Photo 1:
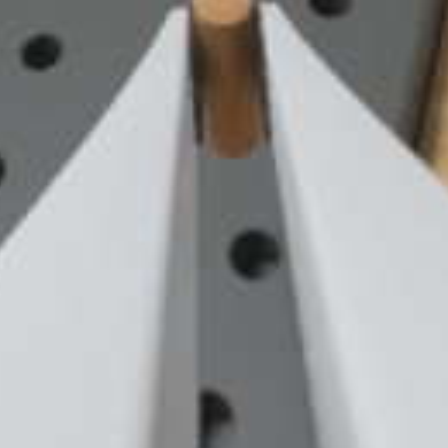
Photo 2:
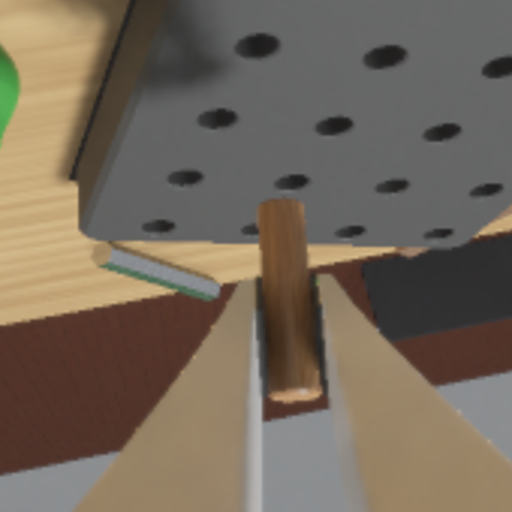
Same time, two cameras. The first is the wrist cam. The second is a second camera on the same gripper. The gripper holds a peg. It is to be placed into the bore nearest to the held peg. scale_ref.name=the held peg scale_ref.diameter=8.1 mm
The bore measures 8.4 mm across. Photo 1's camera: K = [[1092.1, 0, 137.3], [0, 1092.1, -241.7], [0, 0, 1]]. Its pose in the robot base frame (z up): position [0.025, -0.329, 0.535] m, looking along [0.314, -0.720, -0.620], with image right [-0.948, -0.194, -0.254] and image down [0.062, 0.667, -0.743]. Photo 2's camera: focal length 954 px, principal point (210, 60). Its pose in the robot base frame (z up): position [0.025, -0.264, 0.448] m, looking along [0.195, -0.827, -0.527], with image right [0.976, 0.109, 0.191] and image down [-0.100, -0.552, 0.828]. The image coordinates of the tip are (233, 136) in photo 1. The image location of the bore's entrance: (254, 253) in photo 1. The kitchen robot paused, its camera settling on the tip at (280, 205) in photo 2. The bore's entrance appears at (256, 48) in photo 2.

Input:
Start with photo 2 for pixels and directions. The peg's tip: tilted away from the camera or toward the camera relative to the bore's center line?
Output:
toward
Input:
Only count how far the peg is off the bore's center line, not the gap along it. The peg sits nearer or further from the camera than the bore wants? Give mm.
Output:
Further, 4.9 mm.
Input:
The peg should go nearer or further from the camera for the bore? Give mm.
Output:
Nearer, 4.9 mm.
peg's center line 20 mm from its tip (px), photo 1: (227, 54)
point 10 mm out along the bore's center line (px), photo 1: (248, 226)
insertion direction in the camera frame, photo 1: [0.17, 0.73, 0.66]
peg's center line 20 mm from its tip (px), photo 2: (289, 321)
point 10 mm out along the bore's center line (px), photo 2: (263, 93)
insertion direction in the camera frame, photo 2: [-0.10, -0.82, 0.56]
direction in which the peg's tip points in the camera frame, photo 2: [-0.04, -0.87, 0.48]
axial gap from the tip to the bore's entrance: 29.9 mm
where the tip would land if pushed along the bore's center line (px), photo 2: (258, 62)
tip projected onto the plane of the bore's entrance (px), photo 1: (252, 224)
